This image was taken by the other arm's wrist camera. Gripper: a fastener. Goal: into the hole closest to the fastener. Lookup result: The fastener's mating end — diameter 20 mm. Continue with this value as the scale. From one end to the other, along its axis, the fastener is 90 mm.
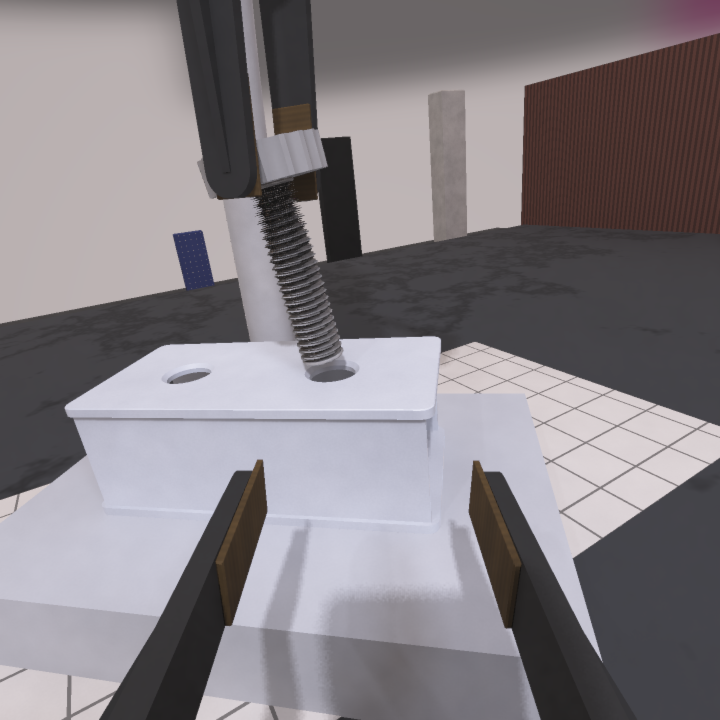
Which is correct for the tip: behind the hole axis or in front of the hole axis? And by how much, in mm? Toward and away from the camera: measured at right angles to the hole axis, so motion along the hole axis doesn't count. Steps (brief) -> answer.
Tip at [323, 356], hole at [332, 370]
Gap along the axis ≈ 6.5 mm
Pushed straight in, it lands at [325, 369]
Its miss has a component of 1.6 px away from the viewer
Scale that way ≈ 0.83 px/mm
Offset = 1.6 / 0.83 = 1.9 mm
Answer: behind, 1.9 mm
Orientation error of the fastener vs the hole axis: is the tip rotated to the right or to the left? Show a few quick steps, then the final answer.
Tip at [323, 356]
50 mm back along its center line: [290, 249]
If it were straight, that would be at [307, 246]
The difference has a component of 17.8 px to the left
At about 2.4 px/mm, that's 17.8 / 2.4 = 7.4 mm
Its top leans asin(7.4 / 50) = 9° that way, so its tip points to the right
Answer: right
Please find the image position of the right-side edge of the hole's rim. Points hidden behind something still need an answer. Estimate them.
[355, 367]
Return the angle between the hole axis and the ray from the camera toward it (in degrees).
67 degrees
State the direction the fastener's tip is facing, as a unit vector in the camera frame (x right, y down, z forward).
[0.25, 0.90, 0.37]
